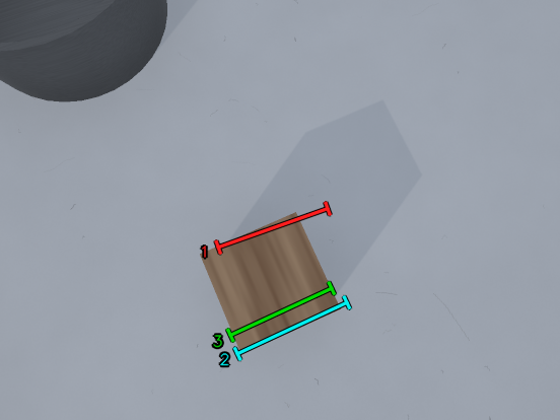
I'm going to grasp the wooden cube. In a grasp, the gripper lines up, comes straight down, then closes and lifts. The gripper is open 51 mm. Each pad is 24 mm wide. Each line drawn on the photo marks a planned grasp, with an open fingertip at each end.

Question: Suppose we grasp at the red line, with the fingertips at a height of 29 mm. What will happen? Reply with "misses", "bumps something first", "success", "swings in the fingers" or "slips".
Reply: bumps something first
